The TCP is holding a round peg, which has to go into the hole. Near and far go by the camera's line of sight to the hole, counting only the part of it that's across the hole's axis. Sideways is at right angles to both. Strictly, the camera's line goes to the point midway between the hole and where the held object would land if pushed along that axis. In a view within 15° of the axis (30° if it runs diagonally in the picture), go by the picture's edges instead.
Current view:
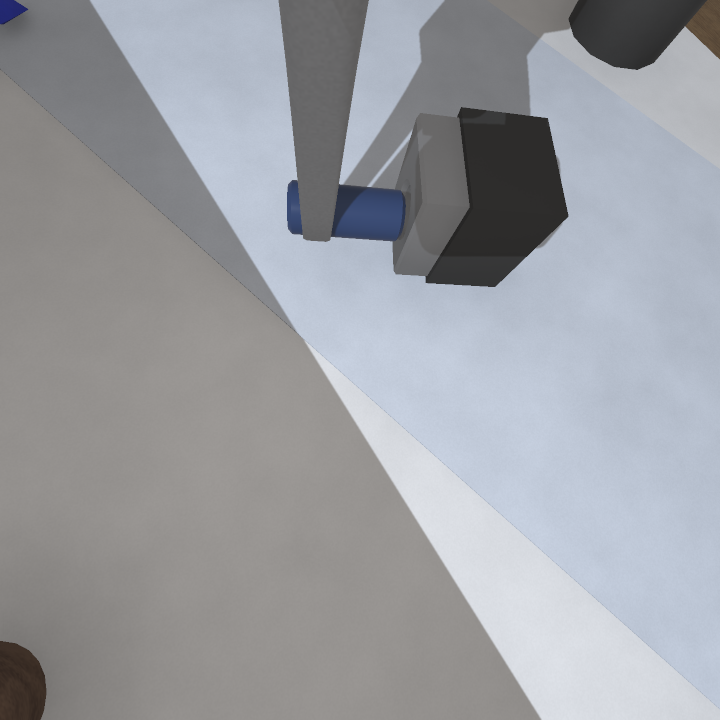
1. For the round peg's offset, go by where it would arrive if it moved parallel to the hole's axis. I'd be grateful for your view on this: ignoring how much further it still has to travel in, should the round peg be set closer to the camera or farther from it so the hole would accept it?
farther

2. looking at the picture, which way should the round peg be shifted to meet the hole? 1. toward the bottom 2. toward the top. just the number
2

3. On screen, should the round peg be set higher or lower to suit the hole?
higher
